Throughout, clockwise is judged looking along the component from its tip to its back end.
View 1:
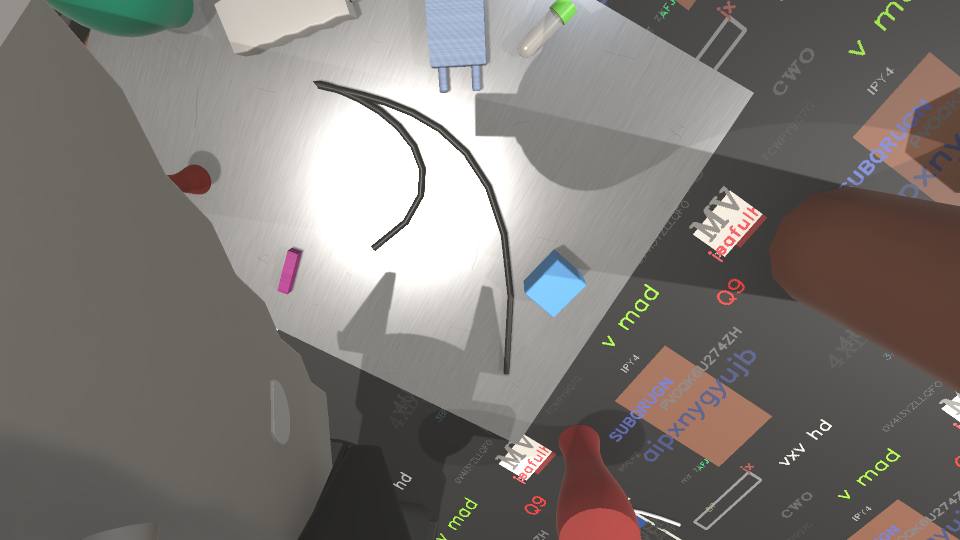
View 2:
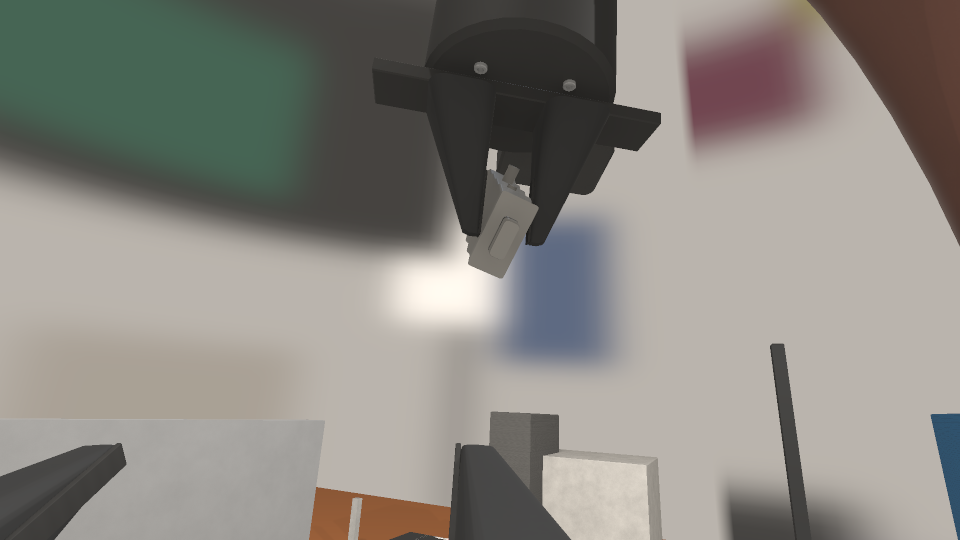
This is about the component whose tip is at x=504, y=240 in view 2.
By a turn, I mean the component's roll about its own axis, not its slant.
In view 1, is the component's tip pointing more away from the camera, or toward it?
away
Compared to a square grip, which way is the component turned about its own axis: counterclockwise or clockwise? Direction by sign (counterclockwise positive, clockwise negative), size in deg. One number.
-15
